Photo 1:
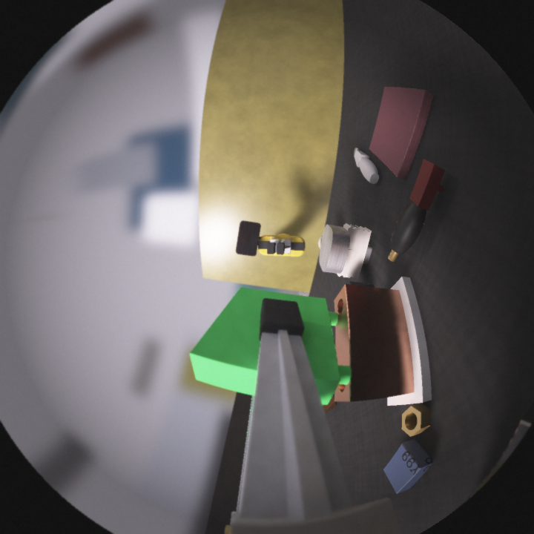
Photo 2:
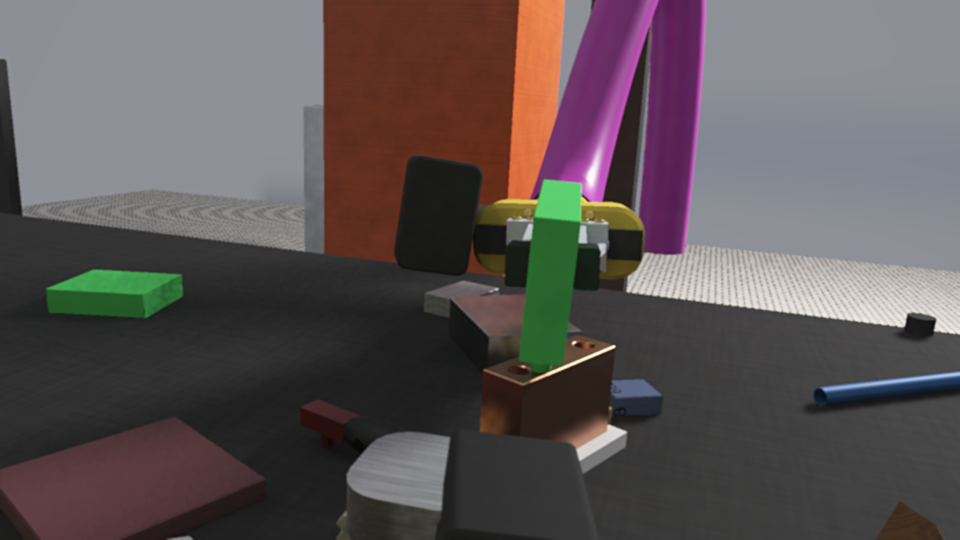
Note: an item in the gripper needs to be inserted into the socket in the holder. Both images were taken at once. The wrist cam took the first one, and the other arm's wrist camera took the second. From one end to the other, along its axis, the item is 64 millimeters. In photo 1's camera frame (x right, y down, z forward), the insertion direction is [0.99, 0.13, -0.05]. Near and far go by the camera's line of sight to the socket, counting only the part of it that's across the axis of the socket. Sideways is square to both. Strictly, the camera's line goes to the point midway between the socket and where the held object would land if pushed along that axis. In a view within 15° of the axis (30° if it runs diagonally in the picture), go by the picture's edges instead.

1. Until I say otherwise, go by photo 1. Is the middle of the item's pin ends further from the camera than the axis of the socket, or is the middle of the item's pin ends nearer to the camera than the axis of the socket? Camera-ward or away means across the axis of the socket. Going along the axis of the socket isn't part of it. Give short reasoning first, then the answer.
Photo 1: leading end at (342, 342), socket at (341, 342)
Photo 2: leading end at (543, 345), socket at (553, 356)
Let g be the gap along the axis, d the offset away from photo 1's camera, and s the offset downward in photo 1
s ≈ -0.2 mm
In photo 1 it looks -0.1 mm out along the axis: 0.93 g + 0.38 d = -0.1
In photo 2 it looks 4.5 mm out along the axis: 0.94 g - 0.27 d + 0.21 s = 4.5
Solving: g = 2.8 mm, d = -7.1 mm
So: nearer
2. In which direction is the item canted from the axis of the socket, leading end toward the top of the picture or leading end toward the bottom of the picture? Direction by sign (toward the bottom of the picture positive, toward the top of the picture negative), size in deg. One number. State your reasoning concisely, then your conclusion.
Leading end at (342, 342)
50 mm back along its center line: (246, 329)
If it were straight, that would be at (244, 332)
The difference has a component of 3.2 px toward the top of the picture
At about 1.93 px/mm, that's 3.2 / 1.93 = 1.7 mm
Its rear end leans asin(1.7 / 50) = 2° that way, so its leading end points toward the bottom of the picture
So: 2
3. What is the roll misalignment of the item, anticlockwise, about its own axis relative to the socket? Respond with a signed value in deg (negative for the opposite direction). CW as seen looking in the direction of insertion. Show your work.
Across its leading end, its midline runs from (340, 348) to (344, 336)
Matched to the socket, that would run from (339, 344) to (344, 340)
So it's rolled about 34° anticlockwise
So: 34
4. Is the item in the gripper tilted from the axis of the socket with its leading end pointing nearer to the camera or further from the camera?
nearer
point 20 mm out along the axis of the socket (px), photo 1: (307, 340)
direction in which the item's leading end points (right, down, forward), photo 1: [0.98, 0.12, -0.15]
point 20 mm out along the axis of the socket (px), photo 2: (556, 310)
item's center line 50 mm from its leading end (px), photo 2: (556, 232)
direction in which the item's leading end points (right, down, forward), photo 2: [-0.07, 0.94, 0.33]
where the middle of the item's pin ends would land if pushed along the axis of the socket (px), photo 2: (542, 351)
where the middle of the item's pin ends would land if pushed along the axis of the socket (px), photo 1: (346, 342)
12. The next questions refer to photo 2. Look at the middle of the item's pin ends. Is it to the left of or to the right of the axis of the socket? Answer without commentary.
left
